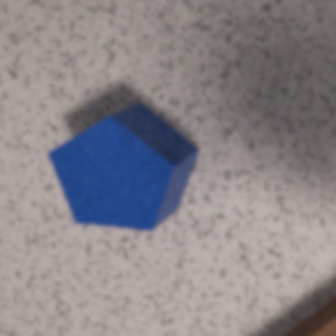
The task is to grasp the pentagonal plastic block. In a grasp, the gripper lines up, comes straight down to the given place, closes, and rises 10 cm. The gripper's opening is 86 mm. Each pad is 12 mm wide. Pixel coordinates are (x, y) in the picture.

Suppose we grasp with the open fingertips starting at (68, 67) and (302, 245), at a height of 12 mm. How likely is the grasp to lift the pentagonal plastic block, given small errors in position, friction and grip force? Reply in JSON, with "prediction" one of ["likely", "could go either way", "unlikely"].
{"prediction": "could go either way"}
